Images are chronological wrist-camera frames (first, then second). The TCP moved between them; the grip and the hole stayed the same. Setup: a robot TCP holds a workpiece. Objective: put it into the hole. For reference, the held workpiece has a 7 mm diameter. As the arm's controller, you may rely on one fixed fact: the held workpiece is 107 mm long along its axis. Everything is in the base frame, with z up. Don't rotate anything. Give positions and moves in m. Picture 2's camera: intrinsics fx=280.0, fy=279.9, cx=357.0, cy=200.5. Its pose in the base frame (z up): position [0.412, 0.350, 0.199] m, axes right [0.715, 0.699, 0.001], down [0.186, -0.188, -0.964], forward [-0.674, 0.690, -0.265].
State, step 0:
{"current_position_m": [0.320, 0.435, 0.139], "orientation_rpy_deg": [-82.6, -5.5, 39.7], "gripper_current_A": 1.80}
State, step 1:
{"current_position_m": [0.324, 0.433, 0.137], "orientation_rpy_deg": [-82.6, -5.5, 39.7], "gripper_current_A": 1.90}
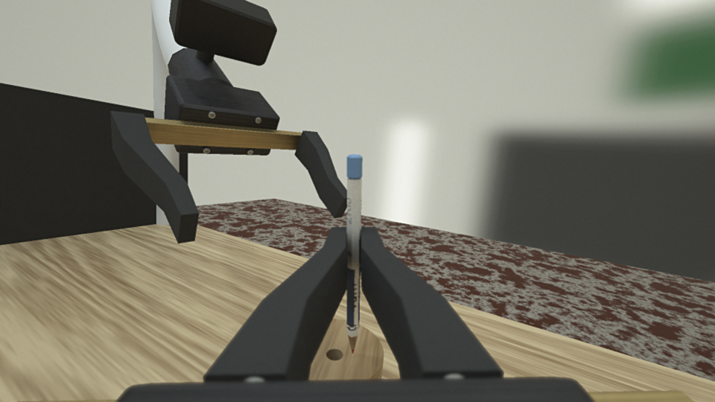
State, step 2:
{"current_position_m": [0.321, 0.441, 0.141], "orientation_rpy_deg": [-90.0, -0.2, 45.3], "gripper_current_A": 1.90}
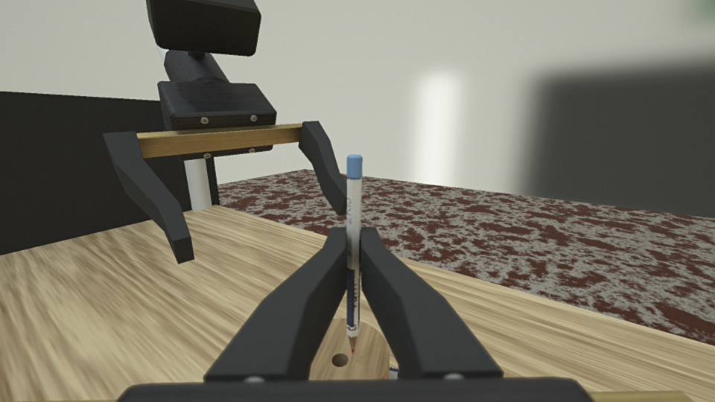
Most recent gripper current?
1.90 A
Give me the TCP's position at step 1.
[0.324, 0.433, 0.137]
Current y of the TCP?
0.441
